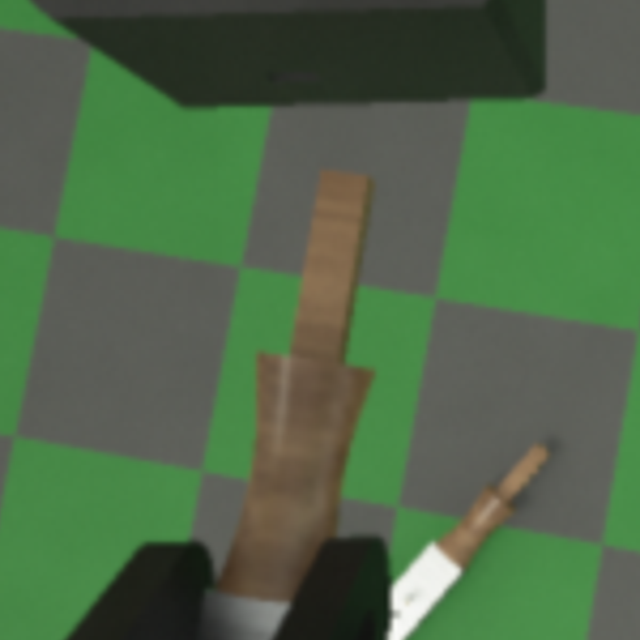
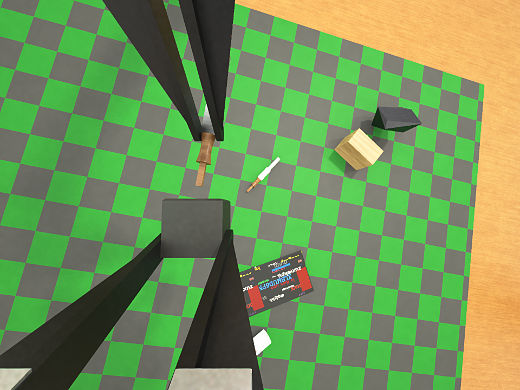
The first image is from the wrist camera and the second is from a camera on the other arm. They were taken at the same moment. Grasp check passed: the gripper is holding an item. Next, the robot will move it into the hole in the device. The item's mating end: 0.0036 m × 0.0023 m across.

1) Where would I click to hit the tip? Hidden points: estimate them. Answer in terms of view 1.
[348, 175]
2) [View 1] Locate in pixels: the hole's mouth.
[293, 77]
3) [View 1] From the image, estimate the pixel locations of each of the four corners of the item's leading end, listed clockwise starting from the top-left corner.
[321, 168], [368, 175], [375, 181], [329, 174]
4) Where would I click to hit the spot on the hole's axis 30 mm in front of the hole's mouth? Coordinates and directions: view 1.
[291, 464]
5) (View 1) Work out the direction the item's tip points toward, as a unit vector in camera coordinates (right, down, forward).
[0.14, -0.98, 0.10]
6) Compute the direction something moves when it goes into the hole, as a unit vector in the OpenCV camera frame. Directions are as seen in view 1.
[-0.03, -0.99, 0.12]
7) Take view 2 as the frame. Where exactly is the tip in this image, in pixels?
[198, 186]
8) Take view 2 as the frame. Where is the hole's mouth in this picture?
[207, 199]
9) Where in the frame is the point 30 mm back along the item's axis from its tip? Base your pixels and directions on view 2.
[208, 138]
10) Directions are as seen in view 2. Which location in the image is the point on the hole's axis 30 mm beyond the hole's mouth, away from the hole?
[207, 151]
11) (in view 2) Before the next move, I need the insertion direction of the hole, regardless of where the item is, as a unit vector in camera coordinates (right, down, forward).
[0.00, 1.00, -0.06]
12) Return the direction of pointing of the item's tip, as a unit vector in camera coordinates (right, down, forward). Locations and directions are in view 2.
[-0.17, 0.98, -0.08]
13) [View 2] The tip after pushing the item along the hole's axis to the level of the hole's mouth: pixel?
[198, 199]
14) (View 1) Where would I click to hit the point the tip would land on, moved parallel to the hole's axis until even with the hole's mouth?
[348, 70]
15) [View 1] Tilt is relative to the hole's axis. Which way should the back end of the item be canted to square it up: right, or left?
It should be canted right.
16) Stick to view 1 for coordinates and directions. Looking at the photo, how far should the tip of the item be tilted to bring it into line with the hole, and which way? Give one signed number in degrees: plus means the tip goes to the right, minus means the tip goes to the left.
-9°
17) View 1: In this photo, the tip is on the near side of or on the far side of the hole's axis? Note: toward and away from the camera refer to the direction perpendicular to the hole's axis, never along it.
Near side
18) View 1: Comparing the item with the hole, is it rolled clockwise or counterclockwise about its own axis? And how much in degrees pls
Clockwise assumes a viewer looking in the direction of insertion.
Unclear from this view: somewhere between 8° clockwise and 33° counterclockwise. I'd look again from closer, or from another side.
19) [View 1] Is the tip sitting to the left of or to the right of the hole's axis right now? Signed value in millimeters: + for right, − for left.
4.1
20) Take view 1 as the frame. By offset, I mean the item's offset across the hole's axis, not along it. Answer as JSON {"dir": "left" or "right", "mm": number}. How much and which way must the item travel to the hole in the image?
{"dir": "left", "mm": 4.1}
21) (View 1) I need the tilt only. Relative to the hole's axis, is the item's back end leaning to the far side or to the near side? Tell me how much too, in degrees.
Far side, 3°
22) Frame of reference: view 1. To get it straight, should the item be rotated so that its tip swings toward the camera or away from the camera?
Away from the camera
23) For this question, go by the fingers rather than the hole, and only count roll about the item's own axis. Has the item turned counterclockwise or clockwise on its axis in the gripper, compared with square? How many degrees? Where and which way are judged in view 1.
Can't tell exactly from this view: somewhere between 33° clockwise and 8° counterclockwise. I'd look again from closer, or from another side.
